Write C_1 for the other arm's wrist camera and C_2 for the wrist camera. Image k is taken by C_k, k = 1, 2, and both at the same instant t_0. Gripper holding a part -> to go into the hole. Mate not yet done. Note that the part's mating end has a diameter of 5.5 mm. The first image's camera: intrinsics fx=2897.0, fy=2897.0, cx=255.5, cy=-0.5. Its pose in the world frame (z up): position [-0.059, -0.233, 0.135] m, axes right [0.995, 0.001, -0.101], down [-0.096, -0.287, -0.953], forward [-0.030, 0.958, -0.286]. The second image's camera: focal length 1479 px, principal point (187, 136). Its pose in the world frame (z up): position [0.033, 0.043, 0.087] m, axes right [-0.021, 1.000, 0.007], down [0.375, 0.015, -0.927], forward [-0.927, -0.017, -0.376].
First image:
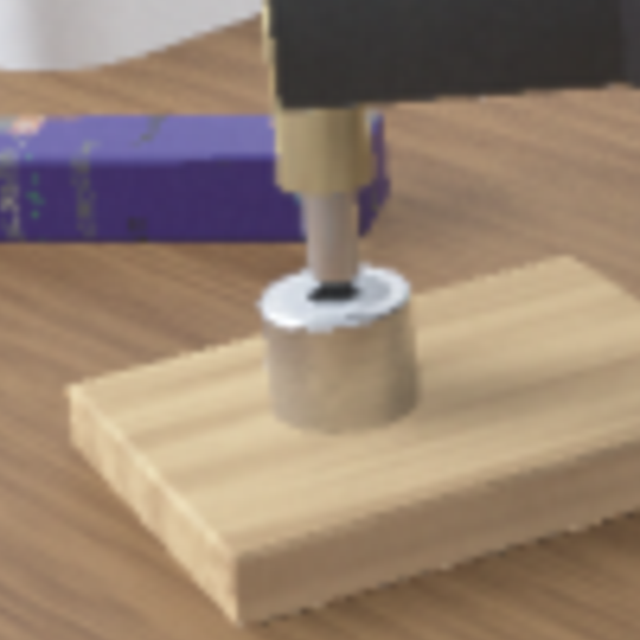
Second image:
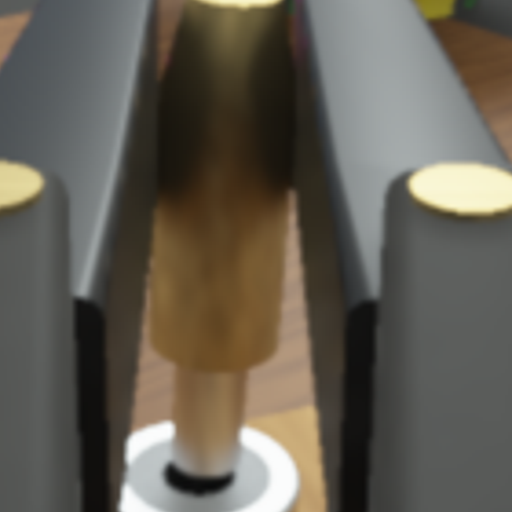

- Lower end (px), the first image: (337, 280)
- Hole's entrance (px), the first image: (335, 294)
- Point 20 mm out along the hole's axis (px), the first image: (316, 110)
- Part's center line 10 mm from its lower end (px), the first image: (328, 188)
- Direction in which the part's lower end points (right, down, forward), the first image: [0.10, 0.96, 0.25]
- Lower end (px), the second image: (205, 463)
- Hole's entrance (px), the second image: (199, 474)
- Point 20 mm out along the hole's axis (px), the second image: (201, 241)
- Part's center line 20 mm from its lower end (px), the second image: (220, 228)
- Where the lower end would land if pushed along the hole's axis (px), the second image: (205, 477)
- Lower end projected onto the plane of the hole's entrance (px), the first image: (338, 292)

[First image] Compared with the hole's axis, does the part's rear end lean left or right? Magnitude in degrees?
0°

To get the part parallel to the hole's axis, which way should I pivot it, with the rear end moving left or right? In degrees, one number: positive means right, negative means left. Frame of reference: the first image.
0

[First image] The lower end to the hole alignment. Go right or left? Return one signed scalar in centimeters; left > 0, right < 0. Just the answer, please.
0.03

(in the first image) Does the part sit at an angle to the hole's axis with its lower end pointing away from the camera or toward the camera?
Toward
